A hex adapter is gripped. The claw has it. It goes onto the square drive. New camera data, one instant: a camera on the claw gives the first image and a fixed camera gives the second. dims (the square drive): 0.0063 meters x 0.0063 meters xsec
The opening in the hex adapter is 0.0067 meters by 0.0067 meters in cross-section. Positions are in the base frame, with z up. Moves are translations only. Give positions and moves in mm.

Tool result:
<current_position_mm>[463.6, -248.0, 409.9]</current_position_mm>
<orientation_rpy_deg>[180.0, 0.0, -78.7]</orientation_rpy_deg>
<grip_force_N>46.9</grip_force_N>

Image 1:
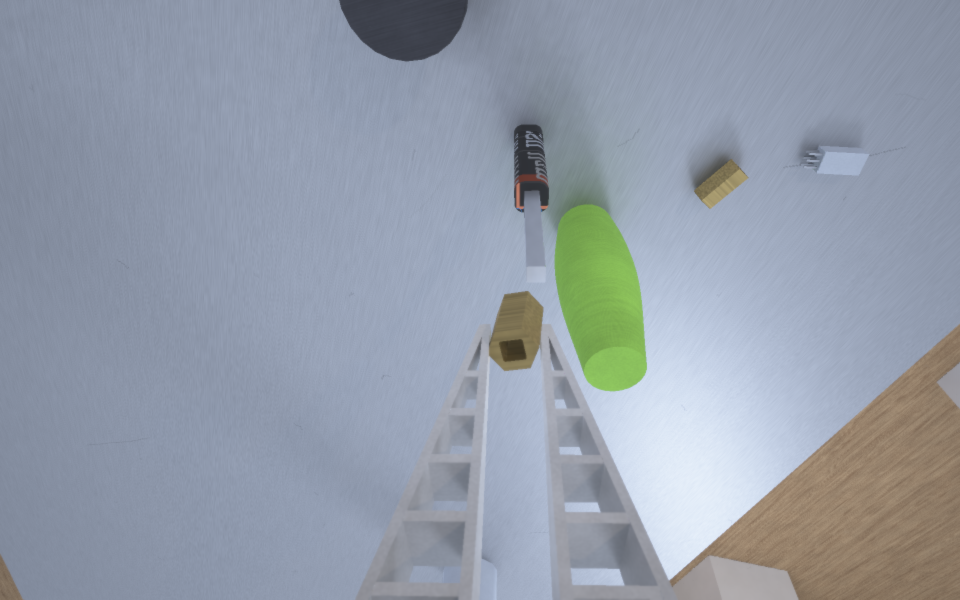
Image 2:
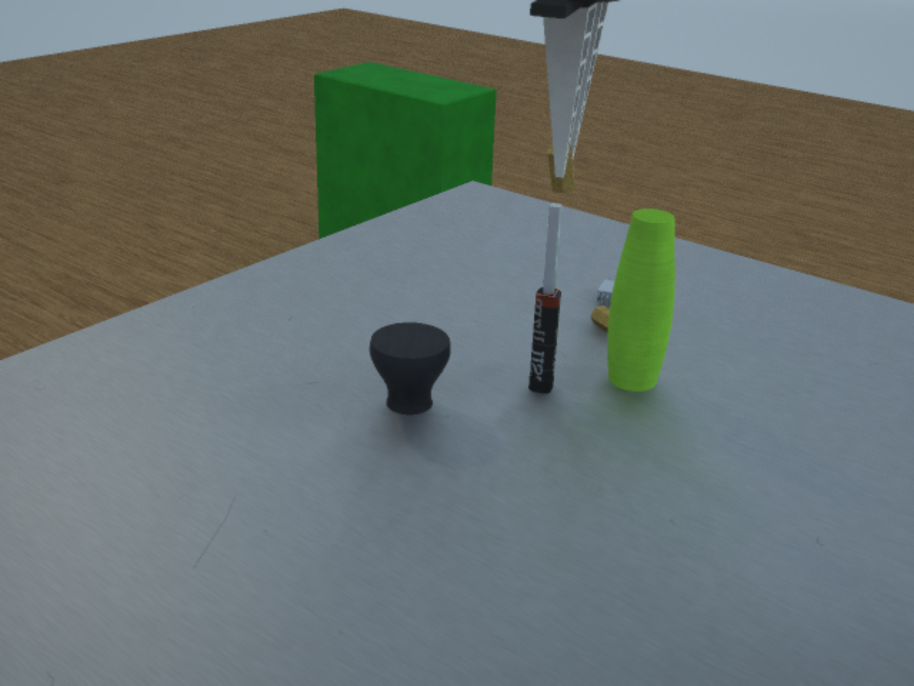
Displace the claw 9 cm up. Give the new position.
[463.6, -248.0, 499.9]
